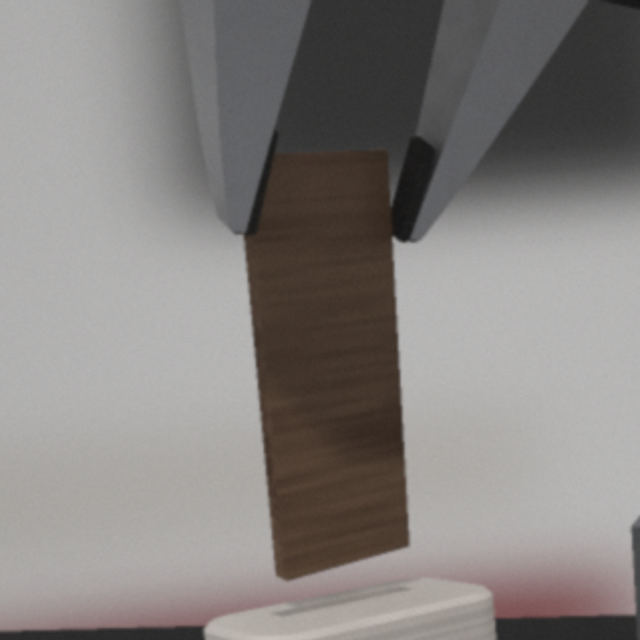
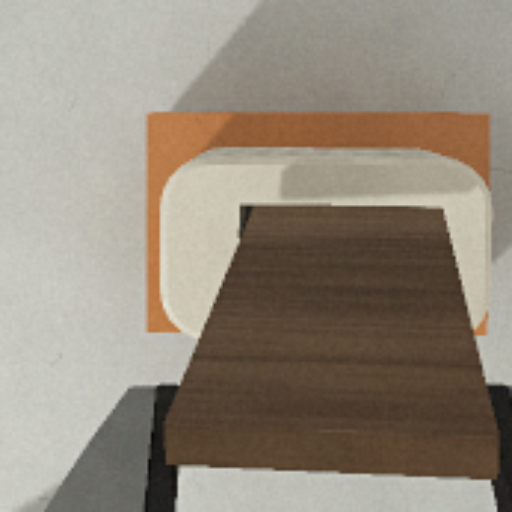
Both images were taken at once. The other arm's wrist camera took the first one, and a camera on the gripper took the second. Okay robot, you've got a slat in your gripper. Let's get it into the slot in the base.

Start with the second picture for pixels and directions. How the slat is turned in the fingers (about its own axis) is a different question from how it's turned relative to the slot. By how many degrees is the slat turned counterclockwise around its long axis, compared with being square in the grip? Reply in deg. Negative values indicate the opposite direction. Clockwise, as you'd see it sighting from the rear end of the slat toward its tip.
1
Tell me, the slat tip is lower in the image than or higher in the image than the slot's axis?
Higher
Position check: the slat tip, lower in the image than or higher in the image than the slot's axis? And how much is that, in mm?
1.5 mm higher
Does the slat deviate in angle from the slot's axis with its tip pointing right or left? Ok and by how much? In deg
5 deg right
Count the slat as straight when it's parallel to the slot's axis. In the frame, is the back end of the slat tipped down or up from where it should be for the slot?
down
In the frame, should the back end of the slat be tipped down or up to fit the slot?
up
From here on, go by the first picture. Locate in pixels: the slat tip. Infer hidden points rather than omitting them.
(344, 561)
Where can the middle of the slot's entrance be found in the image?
(343, 600)
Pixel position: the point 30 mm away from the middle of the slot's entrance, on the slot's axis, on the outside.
(329, 449)
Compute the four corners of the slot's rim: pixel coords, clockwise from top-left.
(268, 613), (398, 586), (414, 588), (283, 616)
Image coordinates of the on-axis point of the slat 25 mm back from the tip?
(335, 439)
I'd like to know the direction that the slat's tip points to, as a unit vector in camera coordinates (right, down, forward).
[0.03, 0.95, 0.32]
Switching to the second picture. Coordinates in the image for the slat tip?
(347, 218)
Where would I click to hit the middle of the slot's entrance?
(332, 222)
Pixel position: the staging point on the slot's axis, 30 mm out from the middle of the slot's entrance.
(343, 245)
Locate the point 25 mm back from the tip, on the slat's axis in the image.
(343, 267)
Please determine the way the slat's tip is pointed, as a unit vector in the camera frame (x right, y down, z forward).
[0.11, -0.21, 0.97]
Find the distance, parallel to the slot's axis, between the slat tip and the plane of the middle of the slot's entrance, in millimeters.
7.5 mm
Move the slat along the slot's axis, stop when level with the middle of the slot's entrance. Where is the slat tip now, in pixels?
(345, 213)
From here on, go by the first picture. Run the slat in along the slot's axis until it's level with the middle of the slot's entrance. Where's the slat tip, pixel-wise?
(348, 598)
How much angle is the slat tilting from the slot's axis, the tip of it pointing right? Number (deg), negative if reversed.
-1
